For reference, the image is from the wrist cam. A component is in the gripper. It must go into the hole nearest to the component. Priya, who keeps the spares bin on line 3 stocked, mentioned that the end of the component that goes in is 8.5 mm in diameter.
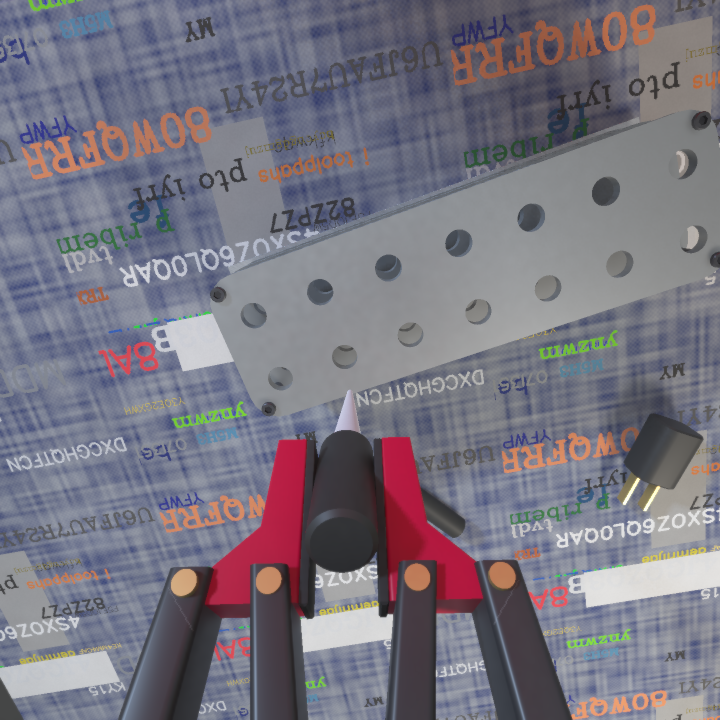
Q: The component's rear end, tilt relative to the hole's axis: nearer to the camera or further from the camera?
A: nearer
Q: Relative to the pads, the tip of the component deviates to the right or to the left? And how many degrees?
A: 0°
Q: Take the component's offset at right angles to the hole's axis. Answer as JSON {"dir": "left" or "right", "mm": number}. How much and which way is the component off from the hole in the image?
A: {"dir": "right", "mm": 3}
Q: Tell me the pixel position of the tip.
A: (349, 392)
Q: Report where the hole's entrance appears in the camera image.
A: (344, 357)
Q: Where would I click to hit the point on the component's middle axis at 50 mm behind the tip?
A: (346, 460)
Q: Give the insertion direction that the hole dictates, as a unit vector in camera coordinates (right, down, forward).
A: [0.00, -0.30, 0.95]
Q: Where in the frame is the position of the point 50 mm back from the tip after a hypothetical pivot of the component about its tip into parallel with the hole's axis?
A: (346, 469)
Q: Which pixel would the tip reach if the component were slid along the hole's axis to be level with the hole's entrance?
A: (351, 356)
